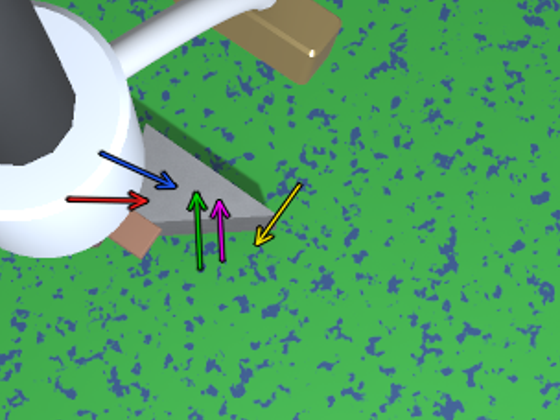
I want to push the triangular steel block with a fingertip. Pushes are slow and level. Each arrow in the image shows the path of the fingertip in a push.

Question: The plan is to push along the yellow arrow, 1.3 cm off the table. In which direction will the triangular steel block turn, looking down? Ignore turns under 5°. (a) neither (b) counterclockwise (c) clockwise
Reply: c
